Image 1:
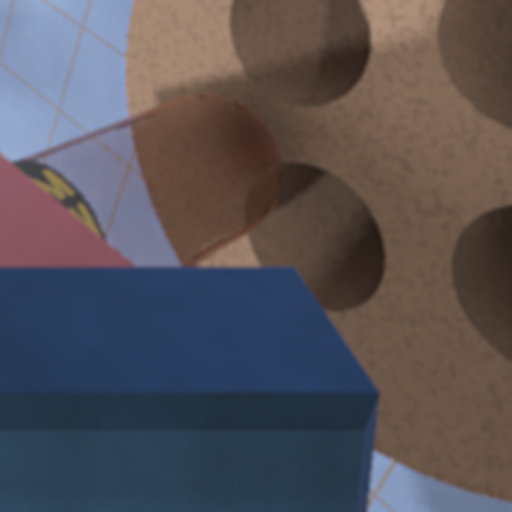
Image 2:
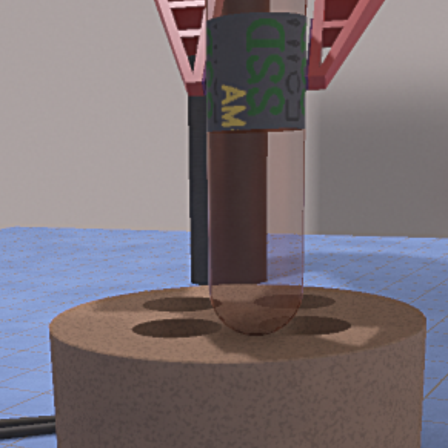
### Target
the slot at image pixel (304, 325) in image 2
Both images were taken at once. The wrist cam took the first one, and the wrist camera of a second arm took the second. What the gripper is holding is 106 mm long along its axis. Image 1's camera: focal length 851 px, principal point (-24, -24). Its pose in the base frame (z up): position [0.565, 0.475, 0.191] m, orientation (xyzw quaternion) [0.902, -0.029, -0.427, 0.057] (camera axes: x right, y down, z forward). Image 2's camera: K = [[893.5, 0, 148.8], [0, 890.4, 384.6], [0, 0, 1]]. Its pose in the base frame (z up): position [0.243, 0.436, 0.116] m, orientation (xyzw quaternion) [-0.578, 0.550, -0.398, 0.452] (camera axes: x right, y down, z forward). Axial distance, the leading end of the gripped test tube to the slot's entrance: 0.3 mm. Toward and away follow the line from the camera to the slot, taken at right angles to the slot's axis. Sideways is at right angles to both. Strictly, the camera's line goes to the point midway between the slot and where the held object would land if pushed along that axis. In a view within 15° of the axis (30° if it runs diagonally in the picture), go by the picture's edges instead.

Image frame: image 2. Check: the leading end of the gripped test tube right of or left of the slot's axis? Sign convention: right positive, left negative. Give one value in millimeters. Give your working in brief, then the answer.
Tip at (256, 334), slot at (304, 325)
Gap along the axis ≈ 0.3 mm
Pushed straight in, it lands at (256, 335)
Its miss has a component of 48.0 px left
Scale that way ≈ 3.71 px/mm
Offset = 48.0 / 3.71 = 12.9 mm
So: -12.9
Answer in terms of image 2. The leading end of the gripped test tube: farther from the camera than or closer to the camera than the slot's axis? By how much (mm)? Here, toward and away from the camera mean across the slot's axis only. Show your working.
Image 2: tip at (256, 334), slot at (304, 325)
Image 1: tip at (244, 147), slot at (310, 236)
Let g be the gap along the axis, d the offset away from image 2's camera, and s the offset to the right in image 2
s ≈ -12.9 mm
In image 2 it looks -2.5 mm out along the axis: 0.98 g + 0.21 d + 0.01 s = -2.5
In image 1 it looks 0.6 mm out along the axis: 0.6 g - 0.59 d + 0.54 s = 0.6
Solving: g = 0.3 mm, d = -12.5 mm
So: Closer, 12.5 mm
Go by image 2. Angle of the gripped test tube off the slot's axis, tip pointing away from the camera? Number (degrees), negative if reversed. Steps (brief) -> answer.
If it were straight, the gripped test tube would be seen about 77° from end-on
It's seen about 80° from end-on
Its back end leans 80 - 77 = 3° farther from the camera, so its tip points closer to the camera
So: -3
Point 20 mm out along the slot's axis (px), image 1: (243, 277)
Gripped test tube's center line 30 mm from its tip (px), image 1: (142, 198)
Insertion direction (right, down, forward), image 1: [0.77, -0.13, 0.63]
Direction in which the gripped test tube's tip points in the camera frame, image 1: [0.74, -0.13, 0.66]
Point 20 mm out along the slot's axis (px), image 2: (304, 253)
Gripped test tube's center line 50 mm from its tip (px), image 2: (255, 141)
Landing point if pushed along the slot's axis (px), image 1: (244, 147)
